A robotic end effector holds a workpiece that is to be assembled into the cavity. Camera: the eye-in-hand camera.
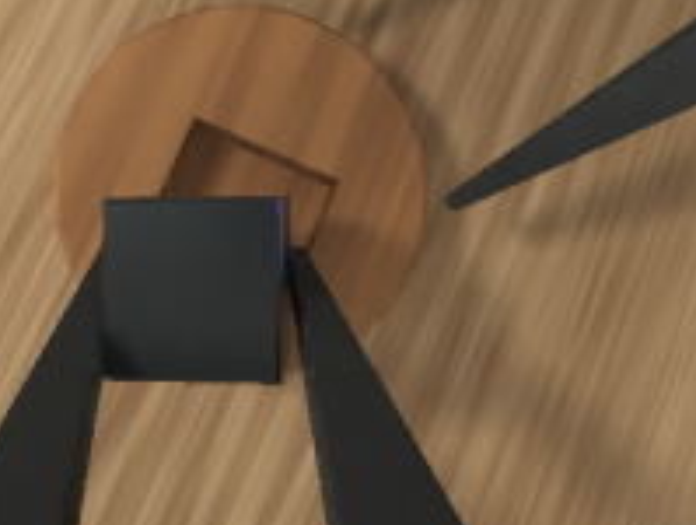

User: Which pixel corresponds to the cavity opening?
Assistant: (235, 221)

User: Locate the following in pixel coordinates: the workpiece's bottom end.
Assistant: (221, 266)

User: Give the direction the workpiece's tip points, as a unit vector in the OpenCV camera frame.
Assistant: [0.14, 0.12, 0.98]

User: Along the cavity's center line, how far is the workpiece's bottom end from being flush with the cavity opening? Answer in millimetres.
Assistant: Hard to tell when looking along the axis: roughly 4 to 22 mm. A side view would settle it.

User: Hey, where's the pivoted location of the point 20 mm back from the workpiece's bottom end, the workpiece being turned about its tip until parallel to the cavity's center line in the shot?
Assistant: (224, 265)

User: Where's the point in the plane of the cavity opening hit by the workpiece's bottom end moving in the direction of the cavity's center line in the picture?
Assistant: (219, 266)

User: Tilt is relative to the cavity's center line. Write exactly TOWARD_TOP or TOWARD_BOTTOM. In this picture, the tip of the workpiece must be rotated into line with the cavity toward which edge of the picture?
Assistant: TOWARD_BOTTOM

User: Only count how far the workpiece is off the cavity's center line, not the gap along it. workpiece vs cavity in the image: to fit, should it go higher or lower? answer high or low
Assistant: high

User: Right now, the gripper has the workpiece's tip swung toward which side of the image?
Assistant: Right

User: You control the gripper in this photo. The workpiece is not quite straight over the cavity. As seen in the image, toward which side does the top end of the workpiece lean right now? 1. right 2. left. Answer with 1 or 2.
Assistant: 2

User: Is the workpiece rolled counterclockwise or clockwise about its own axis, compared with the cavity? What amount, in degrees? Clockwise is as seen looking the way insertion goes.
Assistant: 24° counterclockwise

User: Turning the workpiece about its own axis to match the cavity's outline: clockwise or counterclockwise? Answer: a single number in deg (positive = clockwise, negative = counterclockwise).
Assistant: 24

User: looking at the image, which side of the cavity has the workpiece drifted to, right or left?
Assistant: left

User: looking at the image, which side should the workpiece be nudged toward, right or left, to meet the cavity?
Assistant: right
